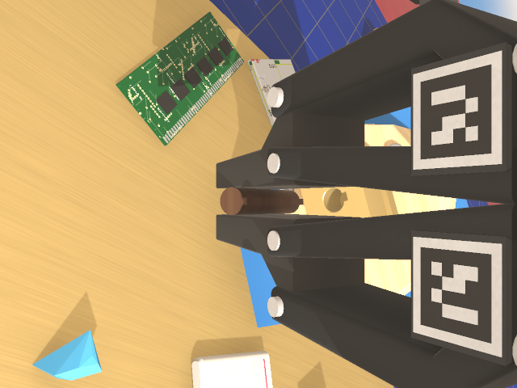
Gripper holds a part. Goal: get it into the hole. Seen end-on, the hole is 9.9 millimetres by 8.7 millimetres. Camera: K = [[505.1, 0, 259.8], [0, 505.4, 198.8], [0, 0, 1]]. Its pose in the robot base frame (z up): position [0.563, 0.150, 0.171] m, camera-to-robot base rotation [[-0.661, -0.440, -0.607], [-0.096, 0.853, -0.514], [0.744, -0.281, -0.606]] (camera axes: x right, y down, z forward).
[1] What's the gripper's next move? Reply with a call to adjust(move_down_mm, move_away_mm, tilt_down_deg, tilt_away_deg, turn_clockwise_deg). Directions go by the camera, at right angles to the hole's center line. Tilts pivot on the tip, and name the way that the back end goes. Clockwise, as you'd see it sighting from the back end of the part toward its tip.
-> adjust(-0.6, -2.6, 1, 8, -16)
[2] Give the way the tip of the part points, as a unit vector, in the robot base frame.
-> [-0.87, -0.48, -0.14]
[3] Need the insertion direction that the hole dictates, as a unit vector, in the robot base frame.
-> [-0.89, -0.46, 0.00]
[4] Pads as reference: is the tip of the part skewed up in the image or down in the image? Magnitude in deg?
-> Down, 0.6°
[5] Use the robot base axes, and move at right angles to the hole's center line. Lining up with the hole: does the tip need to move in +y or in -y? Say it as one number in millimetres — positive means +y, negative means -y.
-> +0.2
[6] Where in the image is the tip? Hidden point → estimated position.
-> x=289, y=201
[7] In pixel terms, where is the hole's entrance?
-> x=333, y=200
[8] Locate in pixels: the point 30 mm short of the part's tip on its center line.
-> x=239, y=201
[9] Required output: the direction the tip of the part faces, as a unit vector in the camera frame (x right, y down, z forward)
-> [0.52, 0.01, 0.86]
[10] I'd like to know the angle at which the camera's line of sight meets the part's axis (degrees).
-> 27.8°
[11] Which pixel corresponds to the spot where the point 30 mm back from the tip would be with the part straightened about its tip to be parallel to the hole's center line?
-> x=227, y=202
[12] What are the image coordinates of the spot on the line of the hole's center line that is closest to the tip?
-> x=296, y=200
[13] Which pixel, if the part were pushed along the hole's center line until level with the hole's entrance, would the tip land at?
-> x=327, y=201
